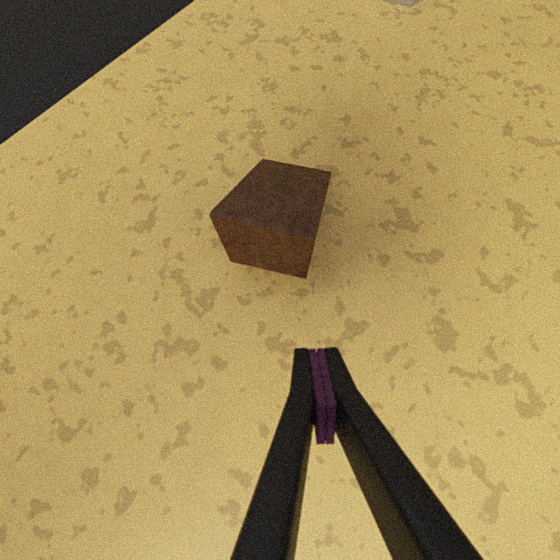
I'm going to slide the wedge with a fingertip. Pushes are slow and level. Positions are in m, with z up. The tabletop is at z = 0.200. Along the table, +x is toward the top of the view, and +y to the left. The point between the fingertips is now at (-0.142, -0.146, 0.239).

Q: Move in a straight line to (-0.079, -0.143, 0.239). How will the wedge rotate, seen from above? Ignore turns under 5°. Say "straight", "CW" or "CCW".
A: CCW
